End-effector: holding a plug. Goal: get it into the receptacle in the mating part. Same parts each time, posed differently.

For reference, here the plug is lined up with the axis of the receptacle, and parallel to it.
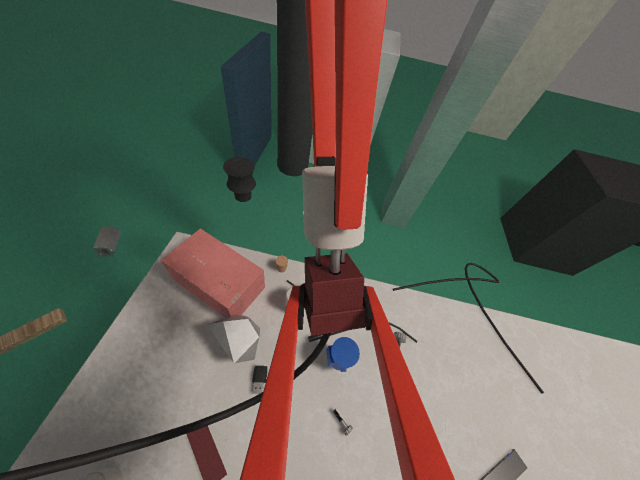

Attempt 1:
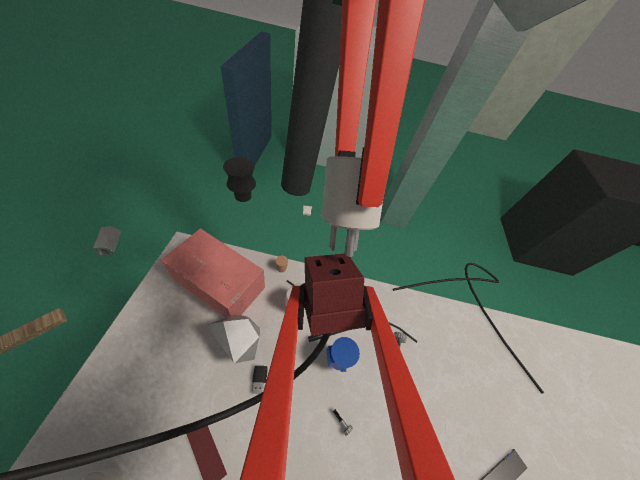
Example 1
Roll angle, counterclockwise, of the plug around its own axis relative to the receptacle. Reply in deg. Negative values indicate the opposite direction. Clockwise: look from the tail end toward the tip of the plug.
0

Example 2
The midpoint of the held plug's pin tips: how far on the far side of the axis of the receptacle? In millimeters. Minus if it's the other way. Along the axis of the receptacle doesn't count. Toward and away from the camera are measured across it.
8.0

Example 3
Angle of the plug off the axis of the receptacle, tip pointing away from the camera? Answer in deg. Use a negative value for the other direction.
-7
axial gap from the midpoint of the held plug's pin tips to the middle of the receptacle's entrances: 4.4 mm

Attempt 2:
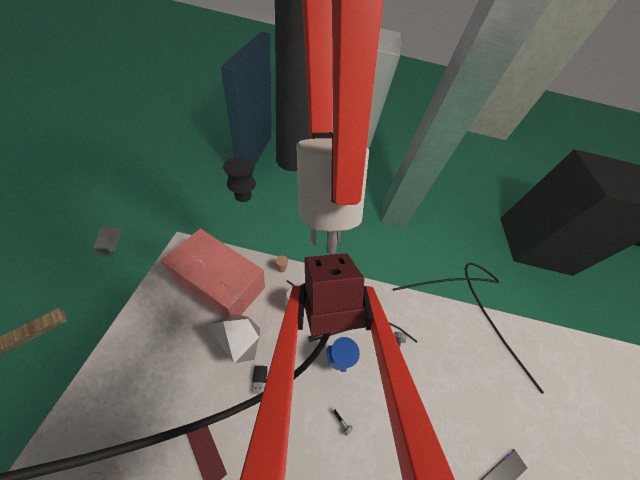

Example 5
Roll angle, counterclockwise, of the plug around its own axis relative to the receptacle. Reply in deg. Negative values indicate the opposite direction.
3

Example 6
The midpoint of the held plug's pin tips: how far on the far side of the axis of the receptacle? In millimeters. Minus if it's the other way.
-0.6

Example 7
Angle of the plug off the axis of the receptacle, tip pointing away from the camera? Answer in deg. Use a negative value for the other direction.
7
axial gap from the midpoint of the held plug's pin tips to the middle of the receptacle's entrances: 11.6 mm

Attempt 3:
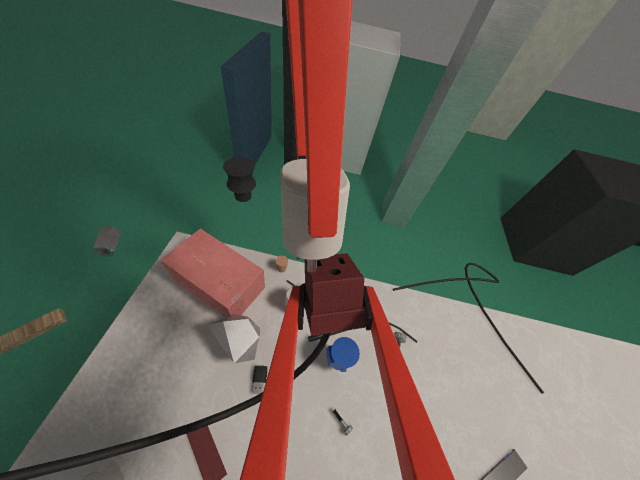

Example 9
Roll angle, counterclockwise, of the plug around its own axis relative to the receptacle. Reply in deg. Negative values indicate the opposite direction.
-3

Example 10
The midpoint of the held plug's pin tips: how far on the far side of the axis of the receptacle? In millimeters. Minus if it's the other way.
0.5

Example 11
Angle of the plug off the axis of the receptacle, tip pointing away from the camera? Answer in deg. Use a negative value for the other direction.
15
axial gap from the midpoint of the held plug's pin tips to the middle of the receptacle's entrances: 2.2 mm

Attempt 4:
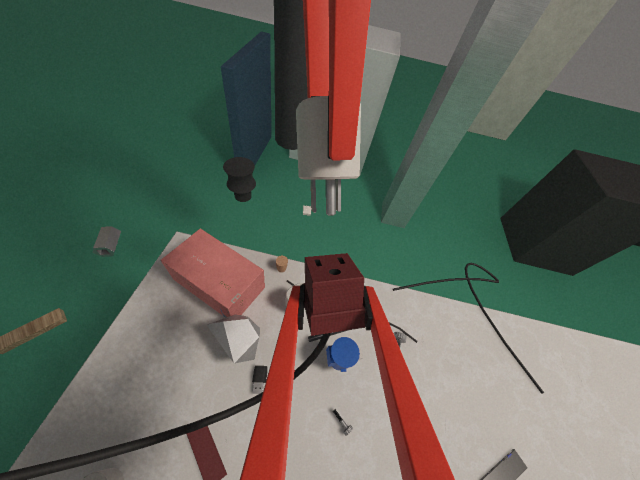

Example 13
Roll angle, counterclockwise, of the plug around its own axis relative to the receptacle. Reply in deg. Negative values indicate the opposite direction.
0

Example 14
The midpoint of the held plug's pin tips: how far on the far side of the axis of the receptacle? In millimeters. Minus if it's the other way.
5.2

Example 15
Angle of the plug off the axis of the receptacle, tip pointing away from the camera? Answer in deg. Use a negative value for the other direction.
-8
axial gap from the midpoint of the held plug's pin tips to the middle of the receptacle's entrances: 27.1 mm

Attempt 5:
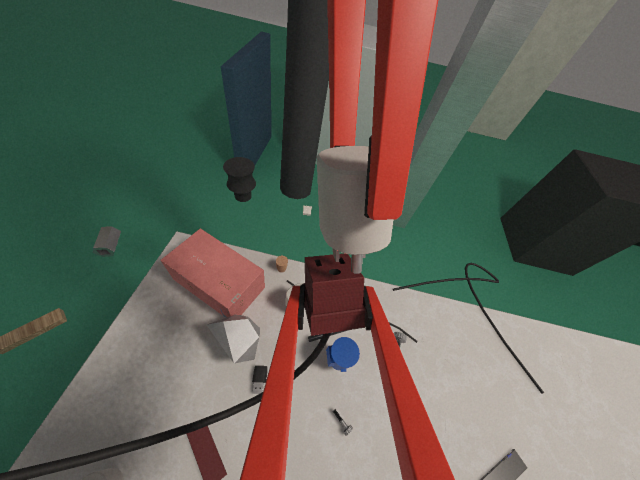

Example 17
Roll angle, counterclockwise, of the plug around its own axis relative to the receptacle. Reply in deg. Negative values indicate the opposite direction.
0

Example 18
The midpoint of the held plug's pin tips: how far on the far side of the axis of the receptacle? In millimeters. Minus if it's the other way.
-12.0

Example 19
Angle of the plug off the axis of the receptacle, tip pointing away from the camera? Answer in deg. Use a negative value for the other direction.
10
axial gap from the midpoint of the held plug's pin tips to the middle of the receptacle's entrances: 8.6 mm

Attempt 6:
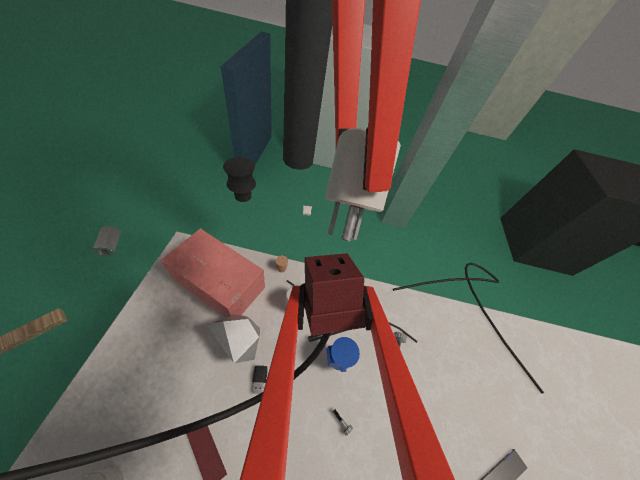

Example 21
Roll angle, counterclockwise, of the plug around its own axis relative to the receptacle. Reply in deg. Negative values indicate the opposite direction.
-7

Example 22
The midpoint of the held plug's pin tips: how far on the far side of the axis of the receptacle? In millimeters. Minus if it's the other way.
1.8

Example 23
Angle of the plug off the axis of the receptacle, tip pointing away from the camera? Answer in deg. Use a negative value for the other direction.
-15
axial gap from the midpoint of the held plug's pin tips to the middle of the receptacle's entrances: 15.0 mm

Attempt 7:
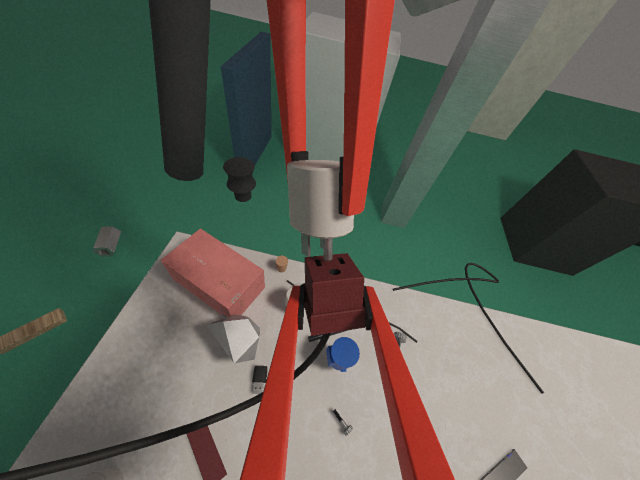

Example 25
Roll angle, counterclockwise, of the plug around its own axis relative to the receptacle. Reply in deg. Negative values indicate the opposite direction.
26

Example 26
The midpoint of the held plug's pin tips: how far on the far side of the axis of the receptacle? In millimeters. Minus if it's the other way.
7.7

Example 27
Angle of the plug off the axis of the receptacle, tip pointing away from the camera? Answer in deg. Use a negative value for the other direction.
0
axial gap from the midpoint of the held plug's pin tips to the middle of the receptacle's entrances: 2.4 mm
